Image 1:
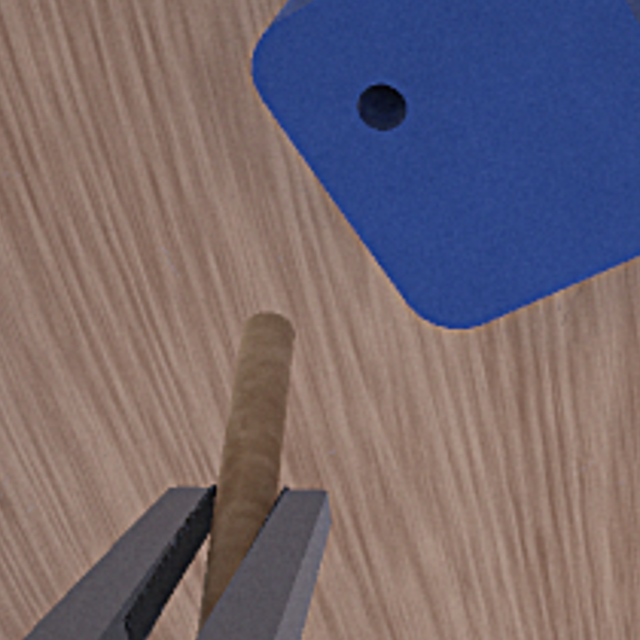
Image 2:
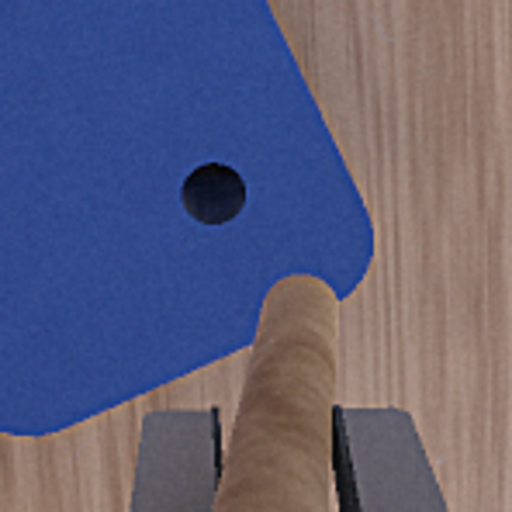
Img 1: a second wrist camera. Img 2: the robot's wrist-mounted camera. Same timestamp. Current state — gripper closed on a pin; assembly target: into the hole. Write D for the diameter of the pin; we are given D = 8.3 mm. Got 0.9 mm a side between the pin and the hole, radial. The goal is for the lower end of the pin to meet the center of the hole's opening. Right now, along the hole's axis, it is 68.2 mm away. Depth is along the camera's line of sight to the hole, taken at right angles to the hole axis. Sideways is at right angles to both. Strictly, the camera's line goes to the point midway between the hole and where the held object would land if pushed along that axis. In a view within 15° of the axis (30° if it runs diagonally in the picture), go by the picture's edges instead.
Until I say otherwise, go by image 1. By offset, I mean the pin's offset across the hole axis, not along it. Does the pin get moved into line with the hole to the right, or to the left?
right

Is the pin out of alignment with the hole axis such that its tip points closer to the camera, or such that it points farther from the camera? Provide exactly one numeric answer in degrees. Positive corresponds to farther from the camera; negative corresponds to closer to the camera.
0

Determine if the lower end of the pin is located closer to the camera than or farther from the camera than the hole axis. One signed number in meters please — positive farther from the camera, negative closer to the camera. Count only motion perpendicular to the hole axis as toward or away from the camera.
0.0091

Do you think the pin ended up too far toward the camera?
No
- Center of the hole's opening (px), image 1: [382, 107]
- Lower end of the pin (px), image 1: [268, 333]
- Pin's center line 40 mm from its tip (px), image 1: [243, 525]
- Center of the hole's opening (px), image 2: [213, 194]
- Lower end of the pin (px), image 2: [300, 311]
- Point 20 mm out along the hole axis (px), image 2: [219, 234]
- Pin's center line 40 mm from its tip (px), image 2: [280, 450]
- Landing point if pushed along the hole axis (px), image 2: [255, 151]
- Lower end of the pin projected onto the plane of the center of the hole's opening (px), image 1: [354, 140]
